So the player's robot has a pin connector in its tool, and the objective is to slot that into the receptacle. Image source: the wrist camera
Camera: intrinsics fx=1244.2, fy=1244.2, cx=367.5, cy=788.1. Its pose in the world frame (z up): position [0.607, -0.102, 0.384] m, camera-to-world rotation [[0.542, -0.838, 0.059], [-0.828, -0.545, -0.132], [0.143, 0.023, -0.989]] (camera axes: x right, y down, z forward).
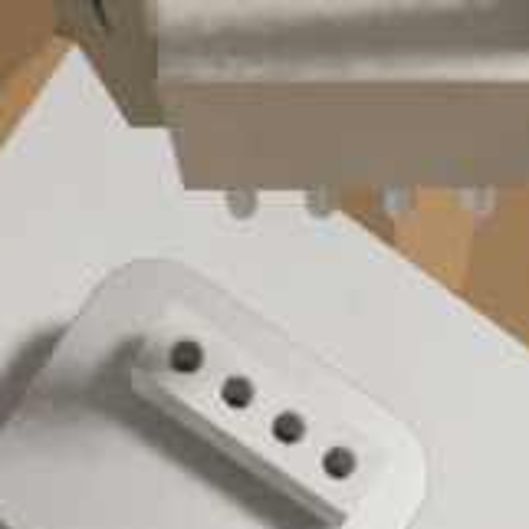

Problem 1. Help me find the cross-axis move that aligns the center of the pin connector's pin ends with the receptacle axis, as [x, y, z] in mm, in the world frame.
[-13.4, 0.6, 0.0]

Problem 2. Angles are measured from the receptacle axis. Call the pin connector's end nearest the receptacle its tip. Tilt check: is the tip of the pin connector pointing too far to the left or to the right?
right

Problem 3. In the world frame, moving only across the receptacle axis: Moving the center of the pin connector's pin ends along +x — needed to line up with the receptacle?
no

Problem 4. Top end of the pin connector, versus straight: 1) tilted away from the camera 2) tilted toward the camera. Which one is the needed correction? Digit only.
2

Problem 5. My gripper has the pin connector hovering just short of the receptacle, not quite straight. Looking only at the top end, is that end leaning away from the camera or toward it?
Away from the camera.

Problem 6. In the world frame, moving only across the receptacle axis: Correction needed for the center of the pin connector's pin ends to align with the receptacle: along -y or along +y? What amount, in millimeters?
+y, 1 mm

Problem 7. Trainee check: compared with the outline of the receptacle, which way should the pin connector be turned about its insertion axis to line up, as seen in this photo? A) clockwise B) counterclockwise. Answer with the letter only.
A

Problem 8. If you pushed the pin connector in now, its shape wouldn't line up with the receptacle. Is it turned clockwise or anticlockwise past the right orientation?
It's turned anticlockwise past it.

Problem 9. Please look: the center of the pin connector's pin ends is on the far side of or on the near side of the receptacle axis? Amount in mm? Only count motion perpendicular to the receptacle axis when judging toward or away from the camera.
far side, 13 mm

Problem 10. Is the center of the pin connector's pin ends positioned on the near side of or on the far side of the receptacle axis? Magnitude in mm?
far side, 13 mm

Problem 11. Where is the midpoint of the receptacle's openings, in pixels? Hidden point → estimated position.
[262, 409]

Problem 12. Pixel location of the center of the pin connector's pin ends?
[360, 204]

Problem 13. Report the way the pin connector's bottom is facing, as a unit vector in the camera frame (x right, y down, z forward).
[0.00, 0.07, 1.00]

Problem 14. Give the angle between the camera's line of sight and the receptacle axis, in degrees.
16°

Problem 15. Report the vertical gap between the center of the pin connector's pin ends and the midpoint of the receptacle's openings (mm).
37 mm

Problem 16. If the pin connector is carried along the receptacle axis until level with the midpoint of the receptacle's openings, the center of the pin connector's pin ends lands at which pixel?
[321, 328]
